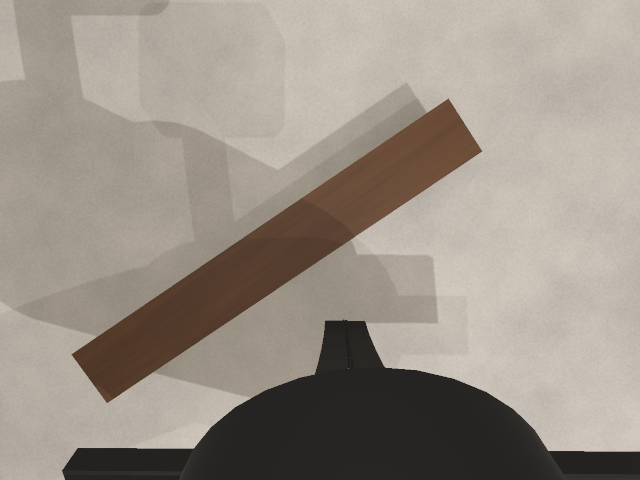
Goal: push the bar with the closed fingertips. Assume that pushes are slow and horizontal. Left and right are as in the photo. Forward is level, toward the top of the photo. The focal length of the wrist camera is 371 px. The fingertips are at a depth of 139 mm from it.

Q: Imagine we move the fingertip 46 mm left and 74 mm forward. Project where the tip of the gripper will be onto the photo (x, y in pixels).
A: [219, 124]

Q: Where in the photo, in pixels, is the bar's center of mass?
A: [277, 251]

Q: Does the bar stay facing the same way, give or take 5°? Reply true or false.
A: false
